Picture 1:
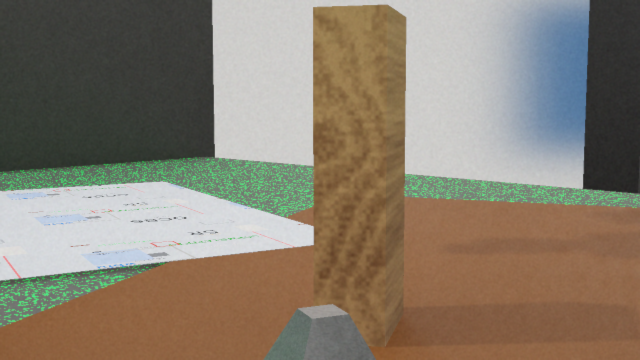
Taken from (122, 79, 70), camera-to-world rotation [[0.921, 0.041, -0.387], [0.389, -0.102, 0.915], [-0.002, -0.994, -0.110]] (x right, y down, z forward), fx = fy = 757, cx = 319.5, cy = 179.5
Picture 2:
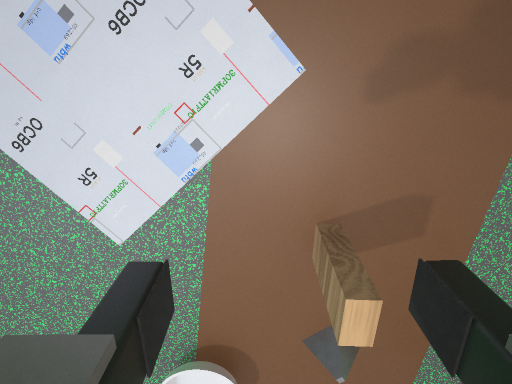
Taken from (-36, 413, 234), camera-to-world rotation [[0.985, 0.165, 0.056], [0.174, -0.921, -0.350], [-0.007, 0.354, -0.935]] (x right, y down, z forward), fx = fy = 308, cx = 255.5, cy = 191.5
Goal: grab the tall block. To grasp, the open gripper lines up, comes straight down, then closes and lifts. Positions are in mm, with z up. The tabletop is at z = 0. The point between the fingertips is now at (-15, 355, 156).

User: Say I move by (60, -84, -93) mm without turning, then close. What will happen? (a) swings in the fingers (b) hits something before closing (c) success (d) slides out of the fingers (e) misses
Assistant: c
